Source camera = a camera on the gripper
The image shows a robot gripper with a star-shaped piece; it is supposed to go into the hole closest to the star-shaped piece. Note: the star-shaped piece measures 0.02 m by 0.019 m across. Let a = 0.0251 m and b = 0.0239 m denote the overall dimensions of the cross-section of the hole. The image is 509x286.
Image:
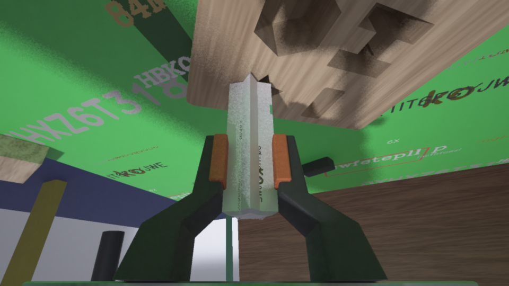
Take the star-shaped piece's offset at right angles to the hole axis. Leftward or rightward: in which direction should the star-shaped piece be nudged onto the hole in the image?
Rightward
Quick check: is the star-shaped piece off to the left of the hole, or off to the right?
It's off to the left.
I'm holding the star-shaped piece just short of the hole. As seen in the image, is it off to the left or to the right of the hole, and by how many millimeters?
To the left, 4.1 mm
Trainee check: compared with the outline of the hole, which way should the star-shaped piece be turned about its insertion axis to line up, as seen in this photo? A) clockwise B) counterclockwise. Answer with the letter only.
A
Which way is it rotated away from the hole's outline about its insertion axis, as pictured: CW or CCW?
CCW
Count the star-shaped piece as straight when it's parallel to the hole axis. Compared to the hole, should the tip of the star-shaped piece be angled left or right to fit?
Left.
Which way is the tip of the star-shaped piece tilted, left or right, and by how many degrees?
Right, 3 degrees
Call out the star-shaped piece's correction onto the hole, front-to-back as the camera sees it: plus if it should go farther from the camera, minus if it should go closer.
+6.1 mm
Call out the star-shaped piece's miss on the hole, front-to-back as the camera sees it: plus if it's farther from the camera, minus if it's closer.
-6.1 mm
